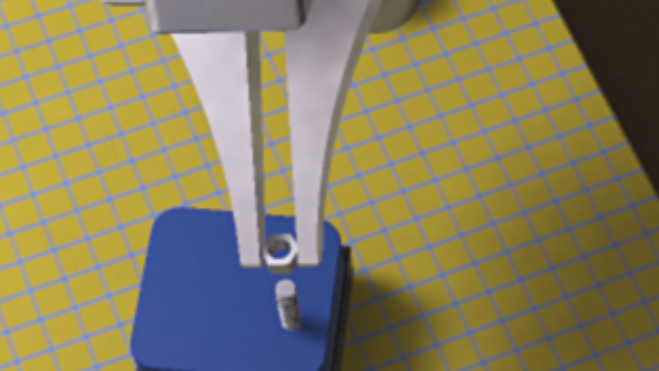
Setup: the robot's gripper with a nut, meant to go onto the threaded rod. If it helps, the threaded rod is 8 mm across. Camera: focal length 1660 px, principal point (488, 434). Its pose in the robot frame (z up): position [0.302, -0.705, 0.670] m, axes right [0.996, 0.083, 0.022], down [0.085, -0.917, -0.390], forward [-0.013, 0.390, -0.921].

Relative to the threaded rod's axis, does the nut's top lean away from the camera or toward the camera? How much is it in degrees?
Hard to tell from this view: probably between 1 deg away and 30 deg away. I'd look again from closer, or from another side.
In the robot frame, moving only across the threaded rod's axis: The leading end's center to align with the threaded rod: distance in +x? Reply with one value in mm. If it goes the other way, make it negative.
-1.1
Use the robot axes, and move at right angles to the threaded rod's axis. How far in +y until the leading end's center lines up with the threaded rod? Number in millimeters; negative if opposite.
0.3
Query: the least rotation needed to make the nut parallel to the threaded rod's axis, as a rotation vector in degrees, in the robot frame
[4, 5, 0]
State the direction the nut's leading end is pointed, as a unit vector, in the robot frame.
[0.09, -0.06, -0.99]
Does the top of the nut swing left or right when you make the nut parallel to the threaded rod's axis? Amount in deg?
Can't tell exactly from this view: somewhere between 12 deg left and 16 deg right. I'd look again from closer, or from another side.
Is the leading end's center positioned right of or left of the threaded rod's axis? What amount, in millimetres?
1.0 mm right
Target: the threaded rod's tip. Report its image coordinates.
(285, 288)
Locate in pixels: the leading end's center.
(282, 259)
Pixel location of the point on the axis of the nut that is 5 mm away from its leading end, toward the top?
(280, 252)
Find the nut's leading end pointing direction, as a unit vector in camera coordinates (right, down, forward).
[0.07, 0.45, 0.89]
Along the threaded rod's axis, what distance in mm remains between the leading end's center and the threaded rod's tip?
23.2 mm
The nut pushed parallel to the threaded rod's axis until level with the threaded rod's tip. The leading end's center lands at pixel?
(288, 289)
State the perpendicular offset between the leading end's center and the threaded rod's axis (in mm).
1.2
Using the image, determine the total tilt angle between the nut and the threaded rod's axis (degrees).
7
